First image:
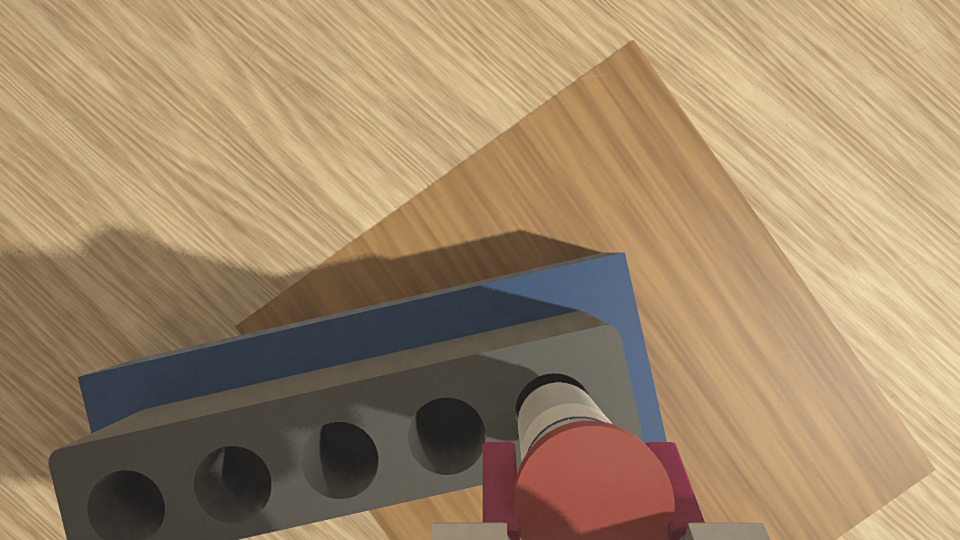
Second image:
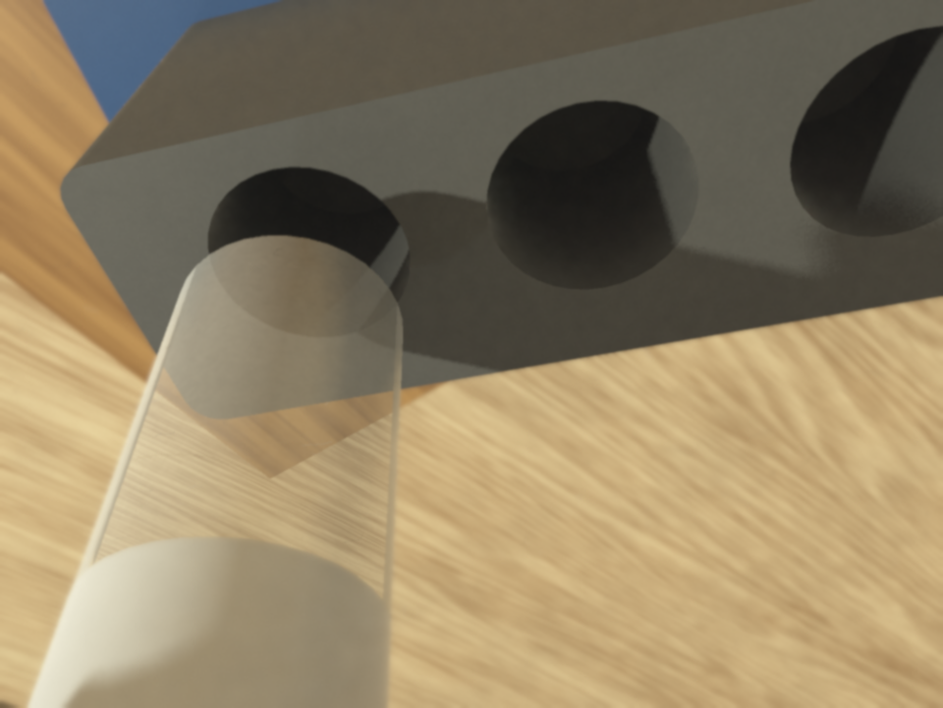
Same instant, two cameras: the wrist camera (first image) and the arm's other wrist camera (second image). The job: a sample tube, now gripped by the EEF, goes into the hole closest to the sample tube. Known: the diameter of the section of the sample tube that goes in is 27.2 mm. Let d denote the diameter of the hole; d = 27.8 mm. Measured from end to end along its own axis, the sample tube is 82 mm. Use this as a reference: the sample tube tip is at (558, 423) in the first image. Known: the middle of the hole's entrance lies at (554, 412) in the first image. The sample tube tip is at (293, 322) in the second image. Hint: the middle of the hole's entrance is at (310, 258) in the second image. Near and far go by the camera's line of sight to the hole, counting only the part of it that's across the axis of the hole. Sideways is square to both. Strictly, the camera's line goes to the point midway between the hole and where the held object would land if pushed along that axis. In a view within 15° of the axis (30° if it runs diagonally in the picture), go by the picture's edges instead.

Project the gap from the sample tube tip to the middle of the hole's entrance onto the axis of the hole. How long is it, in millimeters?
15 mm
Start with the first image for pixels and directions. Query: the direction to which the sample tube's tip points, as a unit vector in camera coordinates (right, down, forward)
[0.04, 0.03, 1.00]
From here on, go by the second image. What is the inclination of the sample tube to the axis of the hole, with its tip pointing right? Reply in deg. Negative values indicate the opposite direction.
-3
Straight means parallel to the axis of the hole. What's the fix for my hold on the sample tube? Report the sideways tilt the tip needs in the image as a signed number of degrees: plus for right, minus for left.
3°
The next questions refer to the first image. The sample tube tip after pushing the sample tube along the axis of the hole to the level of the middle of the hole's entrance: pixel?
(553, 412)
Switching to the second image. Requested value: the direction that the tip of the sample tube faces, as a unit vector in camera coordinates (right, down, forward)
[-0.04, -0.68, 0.73]
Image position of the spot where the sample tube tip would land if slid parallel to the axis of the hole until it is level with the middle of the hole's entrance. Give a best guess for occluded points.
(311, 258)
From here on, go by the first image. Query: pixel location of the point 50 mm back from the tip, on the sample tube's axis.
(575, 463)
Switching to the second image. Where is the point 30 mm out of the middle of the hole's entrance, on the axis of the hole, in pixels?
(267, 408)
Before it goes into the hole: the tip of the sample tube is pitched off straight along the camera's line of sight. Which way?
Toward the lens
